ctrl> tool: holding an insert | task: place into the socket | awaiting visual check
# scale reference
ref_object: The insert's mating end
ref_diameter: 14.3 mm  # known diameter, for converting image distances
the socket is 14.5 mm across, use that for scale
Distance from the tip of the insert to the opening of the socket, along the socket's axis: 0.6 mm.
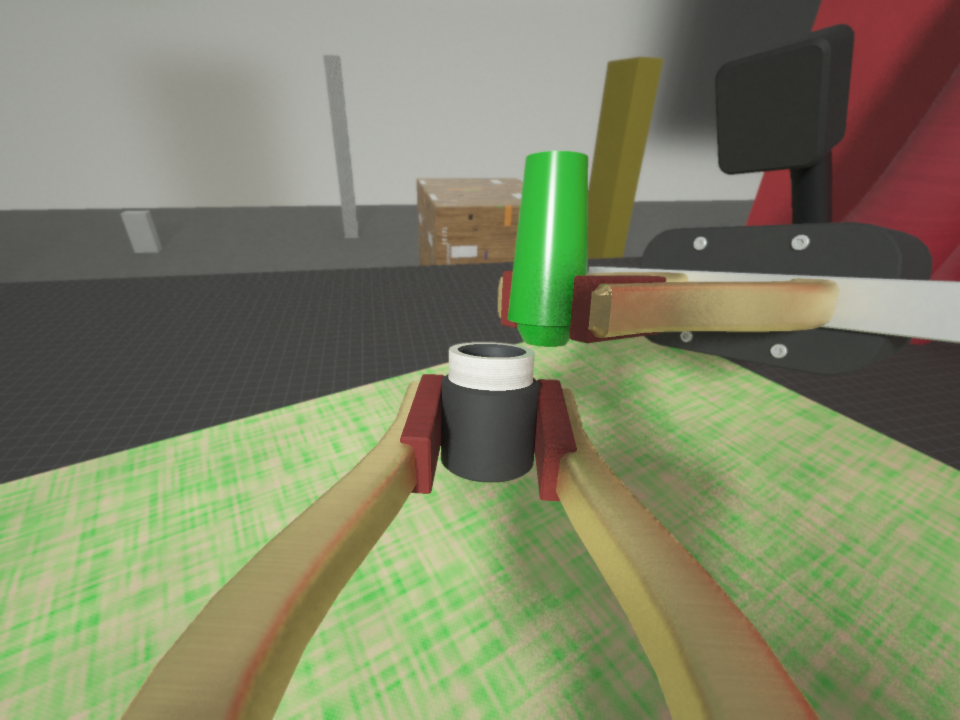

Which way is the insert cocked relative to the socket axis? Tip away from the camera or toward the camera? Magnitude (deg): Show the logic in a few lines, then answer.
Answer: If it were straight, the insert would be seen about 80° from end-on
It's seen about 79° from end-on
Its back end leans 80 - 79 = 1° toward the camera, so its tip points away from the camera
Answer: 1° away

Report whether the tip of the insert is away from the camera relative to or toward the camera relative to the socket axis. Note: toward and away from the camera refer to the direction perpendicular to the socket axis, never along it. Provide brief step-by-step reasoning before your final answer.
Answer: Tip at [545, 342], socket at [491, 350]
Gap along the axis ≈ 0.6 mm
Pushed straight in, it lands at [545, 345]
Its miss has a component of 8.1 px away from the camera
Scale that way ≈ 0.78 px/mm
Offset = 8.1 / 0.78 = 10.4 mm
Answer: Away

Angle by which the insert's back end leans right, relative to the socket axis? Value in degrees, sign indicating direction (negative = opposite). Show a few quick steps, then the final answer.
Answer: Tip at [545, 342]
30 mm back along its center line: [552, 216]
If it were straight, that would be at [554, 217]
The difference has a component of 1.7 px left
At about 4.31 px/mm, that's 1.7 / 4.31 = 0.4 mm
Its back end leans asin(0.4 / 30) = 1° that way, so its tip points right
Answer: -1

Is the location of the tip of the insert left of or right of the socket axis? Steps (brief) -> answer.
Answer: Tip at [545, 342], socket at [491, 350]
Gap along the axis ≈ 0.6 mm
Pushed straight in, it lands at [545, 345]
Its miss has a component of 52.7 px right
Scale that way ≈ 4.17 px/mm
Offset = 52.7 / 4.17 = 12.6 mm
Answer: Right

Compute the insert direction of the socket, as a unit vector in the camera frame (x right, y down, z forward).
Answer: [-0.03, 0.97, 0.23]

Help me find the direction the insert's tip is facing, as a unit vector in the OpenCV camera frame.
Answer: [-0.02, 0.97, 0.24]

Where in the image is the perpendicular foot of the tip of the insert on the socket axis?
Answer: [492, 347]
